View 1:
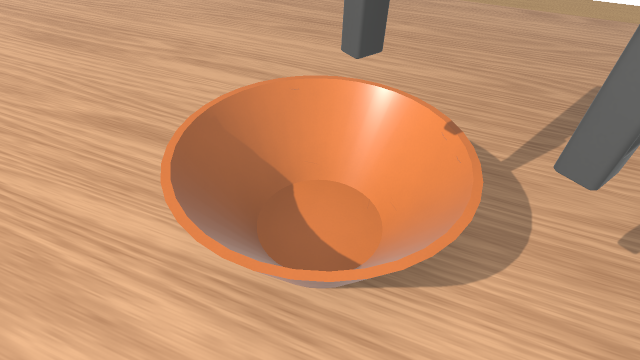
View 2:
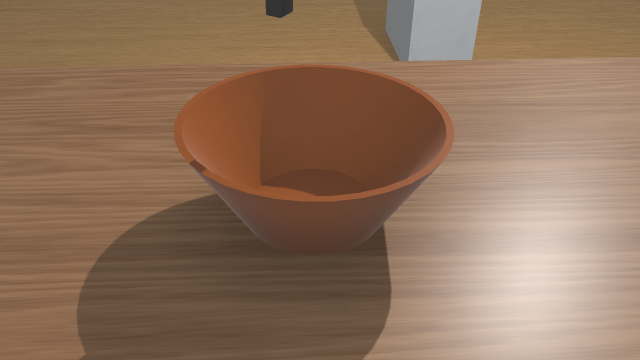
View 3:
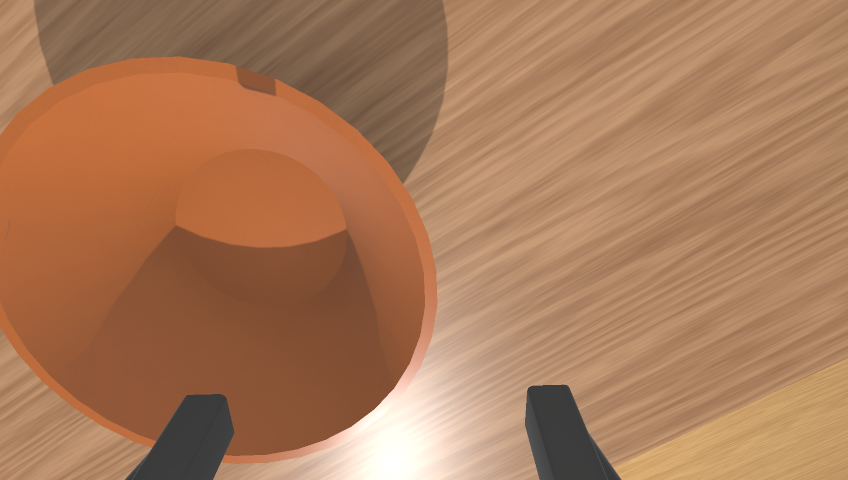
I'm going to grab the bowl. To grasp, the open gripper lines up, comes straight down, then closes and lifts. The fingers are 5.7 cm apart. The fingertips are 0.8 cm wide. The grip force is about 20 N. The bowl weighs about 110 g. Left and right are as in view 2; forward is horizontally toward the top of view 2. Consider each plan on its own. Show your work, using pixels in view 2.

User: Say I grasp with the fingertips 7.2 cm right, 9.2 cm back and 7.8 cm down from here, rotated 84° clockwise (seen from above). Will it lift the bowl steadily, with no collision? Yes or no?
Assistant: Open fingertips: [359, 322] and [404, 230]
Their height above the table: 2.0 cm
Way in: a finger hits the bowl at [422, 173].
Answer: No

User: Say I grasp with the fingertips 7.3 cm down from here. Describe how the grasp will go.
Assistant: Open fingertips: [186, 127] and [276, 156]
Their height above the table: 2.5 cm
Way in: clear.
The fingers overlap it by 2.7 cm from their tips.
Width at the pads: 1.9 cm
Once gripped, the pads press on it about 20° from head-on.
Weight: about 110 g
Center of mass: [313, 171], 5.4 cm horizontally from the middle of where it's gripped
That's more twist than the pads can resist.
Answer: It swings in the fingers, since they grip too far from its center of mass.
